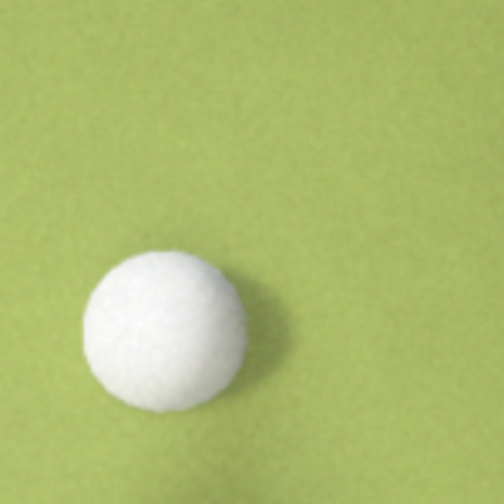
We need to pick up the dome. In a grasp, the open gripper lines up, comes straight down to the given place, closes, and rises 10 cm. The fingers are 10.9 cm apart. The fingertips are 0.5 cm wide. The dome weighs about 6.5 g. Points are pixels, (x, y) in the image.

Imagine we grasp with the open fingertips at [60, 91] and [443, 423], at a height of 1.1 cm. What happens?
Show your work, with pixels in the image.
Way in: clear.
Between the pads: nothing. They close 0.6 cm to the side of it.
Answer: The fingers miss it, and close on air.
